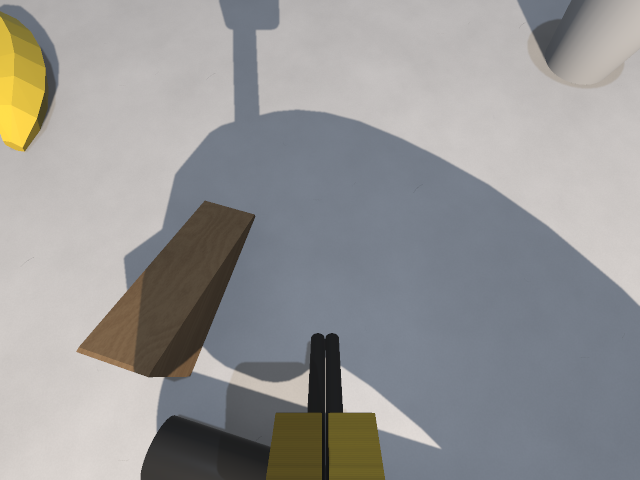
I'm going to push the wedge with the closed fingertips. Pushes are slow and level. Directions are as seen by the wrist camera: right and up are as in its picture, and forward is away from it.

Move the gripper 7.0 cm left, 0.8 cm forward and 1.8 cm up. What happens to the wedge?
It slides along with almost no turn.
